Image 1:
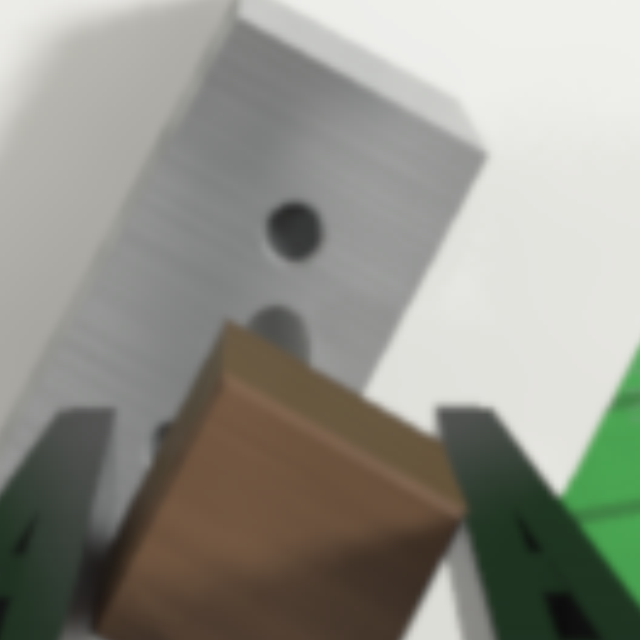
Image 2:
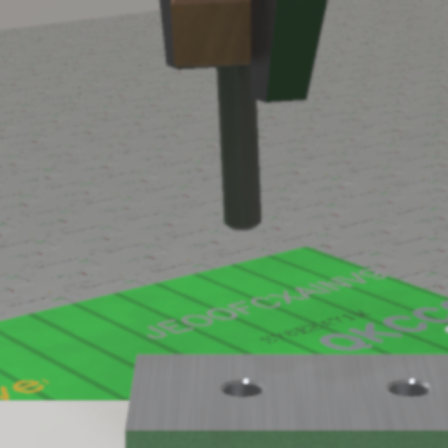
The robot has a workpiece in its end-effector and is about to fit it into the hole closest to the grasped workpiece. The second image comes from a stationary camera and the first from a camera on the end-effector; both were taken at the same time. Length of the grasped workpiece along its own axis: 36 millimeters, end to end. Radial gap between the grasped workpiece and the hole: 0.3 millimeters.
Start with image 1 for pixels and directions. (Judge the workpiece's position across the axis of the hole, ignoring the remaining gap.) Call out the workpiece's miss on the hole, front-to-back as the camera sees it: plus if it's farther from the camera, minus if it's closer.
-1.2 mm

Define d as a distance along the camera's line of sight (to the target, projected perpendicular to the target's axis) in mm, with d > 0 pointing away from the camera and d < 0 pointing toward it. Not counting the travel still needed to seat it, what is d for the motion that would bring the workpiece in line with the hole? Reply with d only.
1.2

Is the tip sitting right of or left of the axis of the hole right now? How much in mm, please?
2.1 mm left

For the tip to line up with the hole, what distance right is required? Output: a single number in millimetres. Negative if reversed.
2.1

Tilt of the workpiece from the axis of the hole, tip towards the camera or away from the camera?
away

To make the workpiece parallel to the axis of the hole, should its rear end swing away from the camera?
yes

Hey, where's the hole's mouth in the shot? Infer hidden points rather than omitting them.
(293, 233)

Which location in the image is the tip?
(275, 336)

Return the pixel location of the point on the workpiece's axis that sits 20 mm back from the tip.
(276, 446)

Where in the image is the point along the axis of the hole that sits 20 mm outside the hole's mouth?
(297, 311)

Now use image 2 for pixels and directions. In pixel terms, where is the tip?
(243, 226)

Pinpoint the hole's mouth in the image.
(242, 388)

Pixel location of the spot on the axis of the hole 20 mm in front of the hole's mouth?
(242, 270)

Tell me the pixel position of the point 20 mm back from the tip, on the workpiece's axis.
(237, 97)

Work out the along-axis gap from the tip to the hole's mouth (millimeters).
27.8

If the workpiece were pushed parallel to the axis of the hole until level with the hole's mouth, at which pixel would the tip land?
(243, 393)

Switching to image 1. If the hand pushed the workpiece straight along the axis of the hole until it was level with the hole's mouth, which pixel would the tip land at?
(274, 223)
